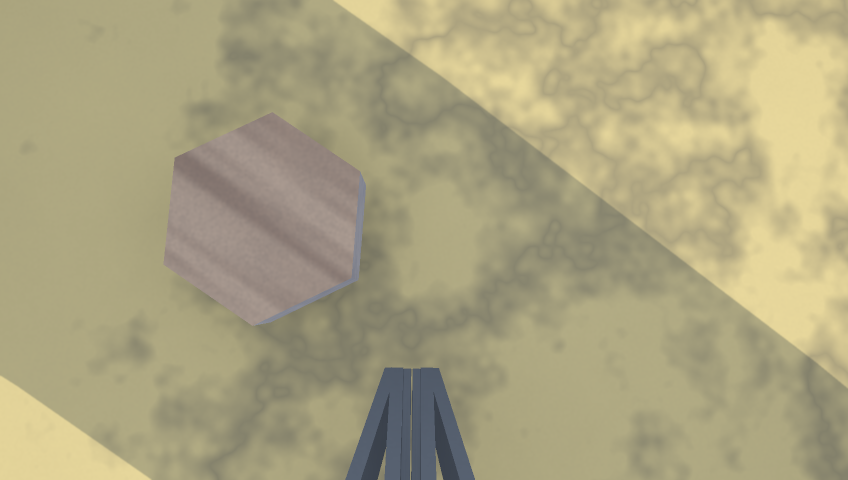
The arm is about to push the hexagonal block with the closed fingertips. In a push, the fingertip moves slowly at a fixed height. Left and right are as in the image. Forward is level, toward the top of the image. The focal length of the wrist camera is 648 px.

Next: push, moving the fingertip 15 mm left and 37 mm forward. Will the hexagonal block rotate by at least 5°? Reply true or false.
true

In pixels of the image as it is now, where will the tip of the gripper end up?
[325, 173]

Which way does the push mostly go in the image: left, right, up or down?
up

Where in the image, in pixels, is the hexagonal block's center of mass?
[271, 222]
